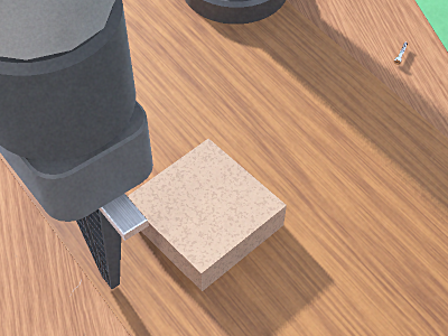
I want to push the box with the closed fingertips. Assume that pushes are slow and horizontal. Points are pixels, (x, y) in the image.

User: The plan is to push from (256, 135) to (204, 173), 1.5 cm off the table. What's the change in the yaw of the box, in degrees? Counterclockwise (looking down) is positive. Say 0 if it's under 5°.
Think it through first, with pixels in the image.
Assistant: In the image, it goes mostly left.
The center of mass is at (205, 212).
The push's line passes above the center of mass.
Pushing left, above the center of mass, turns it counterclockwise.
Answer: 11
